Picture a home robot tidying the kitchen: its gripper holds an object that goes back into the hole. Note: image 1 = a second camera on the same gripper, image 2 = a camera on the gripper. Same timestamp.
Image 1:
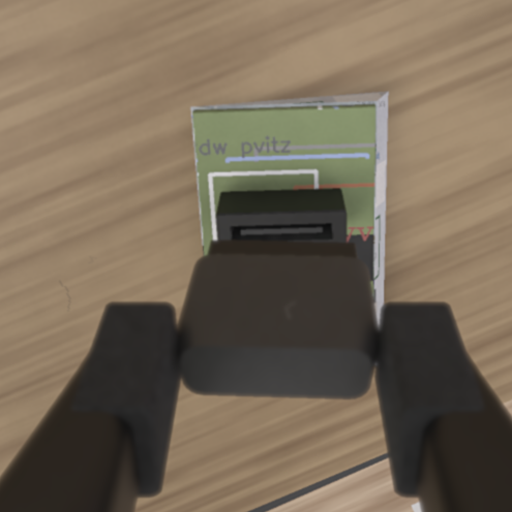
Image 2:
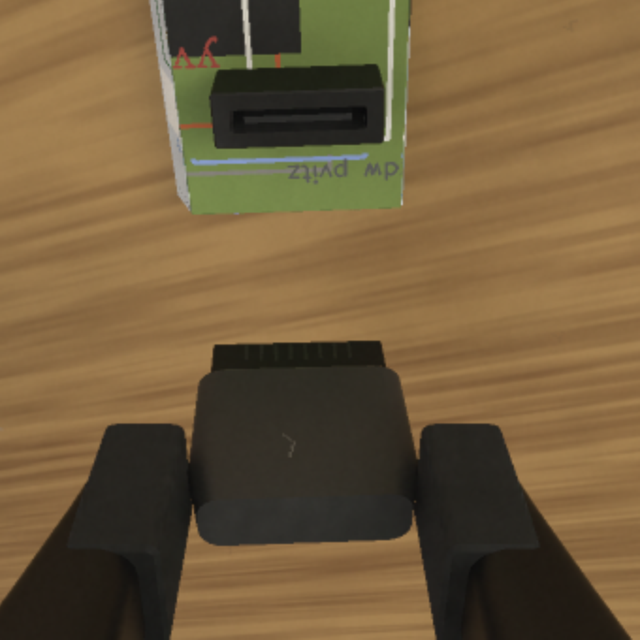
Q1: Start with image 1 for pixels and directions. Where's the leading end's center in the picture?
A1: [282, 251]
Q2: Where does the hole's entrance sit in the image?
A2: [281, 232]
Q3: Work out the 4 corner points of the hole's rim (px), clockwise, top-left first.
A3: [229, 226], [333, 222], [333, 239], [230, 242]
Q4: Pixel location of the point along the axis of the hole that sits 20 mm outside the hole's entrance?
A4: [281, 279]
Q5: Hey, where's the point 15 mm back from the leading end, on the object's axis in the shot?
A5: [279, 305]
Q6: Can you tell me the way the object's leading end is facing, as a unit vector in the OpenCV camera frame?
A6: [0.04, -0.35, 0.94]
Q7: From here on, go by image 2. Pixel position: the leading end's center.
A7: [297, 352]
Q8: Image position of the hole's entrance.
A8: [298, 120]
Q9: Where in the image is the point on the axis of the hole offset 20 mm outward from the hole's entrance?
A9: [297, 172]
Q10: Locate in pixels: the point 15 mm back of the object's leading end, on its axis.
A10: [301, 429]
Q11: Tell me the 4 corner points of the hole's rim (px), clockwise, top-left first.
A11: [228, 110], [367, 106], [366, 129], [230, 133]
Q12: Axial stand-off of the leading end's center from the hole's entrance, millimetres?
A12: 40.5 mm
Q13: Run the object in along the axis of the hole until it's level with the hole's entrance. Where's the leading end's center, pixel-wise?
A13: [298, 210]
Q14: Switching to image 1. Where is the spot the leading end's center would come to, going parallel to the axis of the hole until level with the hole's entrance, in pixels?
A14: [282, 159]
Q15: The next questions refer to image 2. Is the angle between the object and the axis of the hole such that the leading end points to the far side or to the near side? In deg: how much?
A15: 1 degree to the far side
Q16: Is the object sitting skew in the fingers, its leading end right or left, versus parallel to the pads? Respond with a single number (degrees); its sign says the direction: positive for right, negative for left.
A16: -2
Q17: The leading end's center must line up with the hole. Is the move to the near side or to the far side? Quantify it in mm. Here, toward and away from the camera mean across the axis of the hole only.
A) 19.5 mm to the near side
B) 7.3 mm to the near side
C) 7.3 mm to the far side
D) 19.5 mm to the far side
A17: A
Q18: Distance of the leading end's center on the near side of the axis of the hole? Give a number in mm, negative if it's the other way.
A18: -19.5
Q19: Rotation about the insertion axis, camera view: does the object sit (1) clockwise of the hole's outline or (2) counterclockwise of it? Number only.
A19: 1
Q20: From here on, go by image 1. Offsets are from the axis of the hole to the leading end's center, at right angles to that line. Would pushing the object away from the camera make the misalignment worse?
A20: No
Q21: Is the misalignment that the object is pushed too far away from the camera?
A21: No
